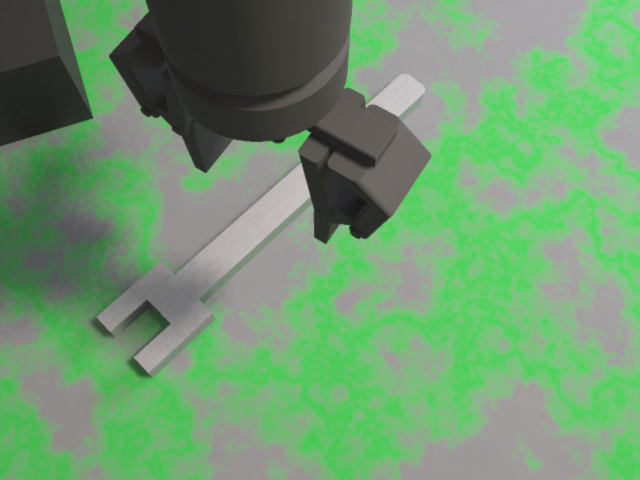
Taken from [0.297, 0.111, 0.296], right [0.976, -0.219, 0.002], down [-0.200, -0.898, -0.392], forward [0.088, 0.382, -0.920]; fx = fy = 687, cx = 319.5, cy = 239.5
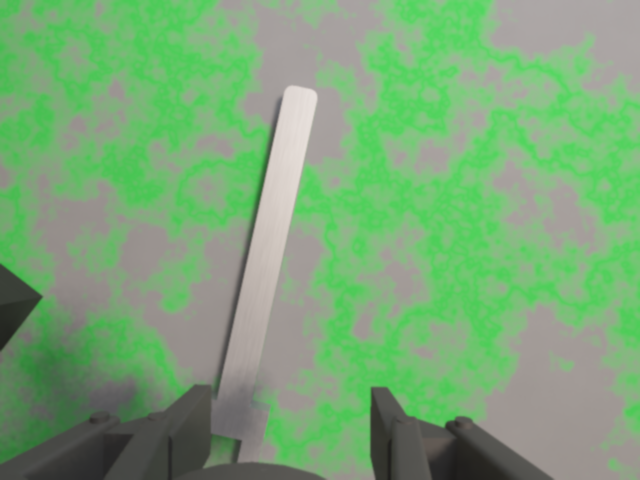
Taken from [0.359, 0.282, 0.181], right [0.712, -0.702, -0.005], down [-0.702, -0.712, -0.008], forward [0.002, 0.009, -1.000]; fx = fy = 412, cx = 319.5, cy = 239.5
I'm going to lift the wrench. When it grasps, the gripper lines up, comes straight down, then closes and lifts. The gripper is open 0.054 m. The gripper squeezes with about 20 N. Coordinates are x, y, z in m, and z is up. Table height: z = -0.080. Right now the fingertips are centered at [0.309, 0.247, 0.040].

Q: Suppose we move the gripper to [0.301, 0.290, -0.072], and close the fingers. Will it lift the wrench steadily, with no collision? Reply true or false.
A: true

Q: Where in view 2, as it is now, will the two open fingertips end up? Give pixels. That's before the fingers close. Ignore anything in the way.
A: [201, 300] and [289, 301]

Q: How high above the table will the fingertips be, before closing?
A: 0.008 m

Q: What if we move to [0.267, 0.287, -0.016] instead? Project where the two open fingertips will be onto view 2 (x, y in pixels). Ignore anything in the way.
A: [120, 371] and [234, 372]

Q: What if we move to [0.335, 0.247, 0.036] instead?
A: [267, 362] and [421, 364]

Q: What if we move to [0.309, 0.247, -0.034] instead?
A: [249, 358] and [353, 360]

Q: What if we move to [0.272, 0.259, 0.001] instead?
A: [155, 420] and [279, 421]

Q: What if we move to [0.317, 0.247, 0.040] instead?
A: [227, 403] and [386, 405]

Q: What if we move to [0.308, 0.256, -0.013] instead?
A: [226, 358] and [341, 359]

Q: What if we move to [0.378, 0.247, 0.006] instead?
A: [350, 269] and [478, 271]
